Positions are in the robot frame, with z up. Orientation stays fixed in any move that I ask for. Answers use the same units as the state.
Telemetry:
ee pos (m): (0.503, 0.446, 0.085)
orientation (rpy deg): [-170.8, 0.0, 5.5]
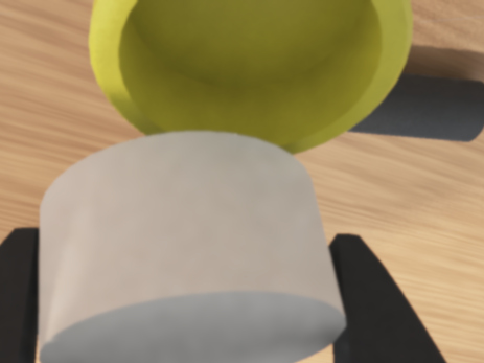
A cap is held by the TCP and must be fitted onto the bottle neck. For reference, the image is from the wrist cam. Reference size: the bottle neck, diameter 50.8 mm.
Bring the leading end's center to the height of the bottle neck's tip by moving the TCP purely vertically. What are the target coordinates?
(0.503, 0.446, 0.080)
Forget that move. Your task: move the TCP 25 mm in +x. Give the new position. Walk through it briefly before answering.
Now at (0.503, 0.446, 0.085)
Move by (0.025, 0.000, 0.000)
x: 0.503 + 0.025 = 0.528
y: 0.446 + 0.000 = 0.446
z: 0.085 + 0.000 = 0.085
So: (0.528, 0.446, 0.085)
